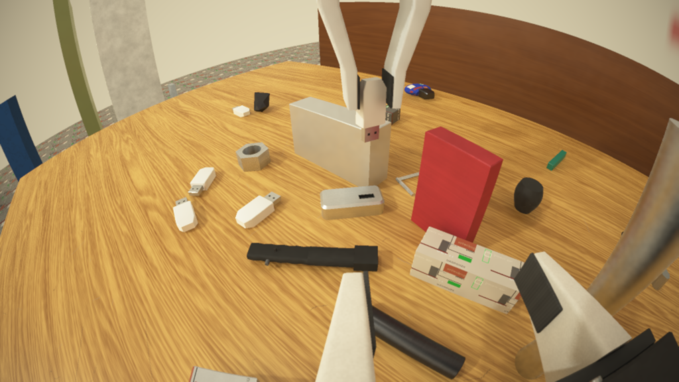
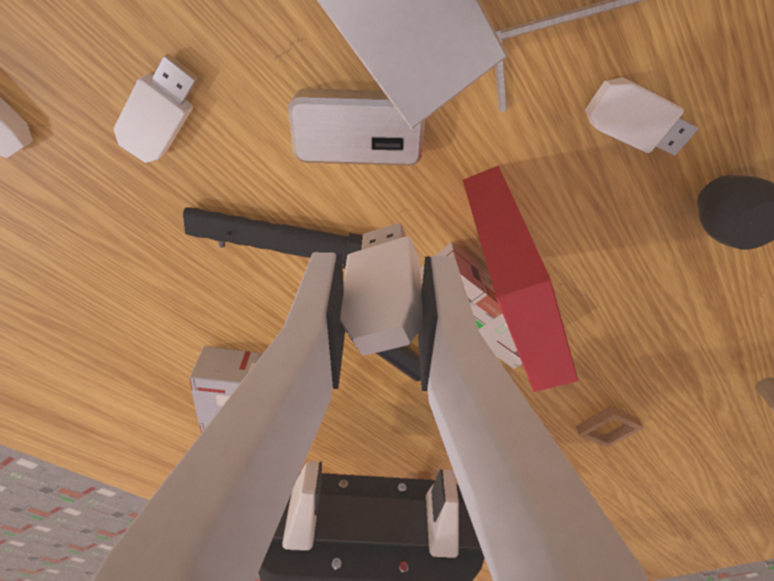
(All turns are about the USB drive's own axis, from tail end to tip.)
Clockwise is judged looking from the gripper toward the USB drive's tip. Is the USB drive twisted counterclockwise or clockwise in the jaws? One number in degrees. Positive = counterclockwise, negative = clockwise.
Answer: 22
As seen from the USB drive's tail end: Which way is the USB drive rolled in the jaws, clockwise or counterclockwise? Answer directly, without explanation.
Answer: counterclockwise
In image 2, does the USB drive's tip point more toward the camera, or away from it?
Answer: away
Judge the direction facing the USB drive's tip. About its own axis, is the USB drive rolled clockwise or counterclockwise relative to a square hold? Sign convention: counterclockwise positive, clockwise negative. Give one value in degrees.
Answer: -22
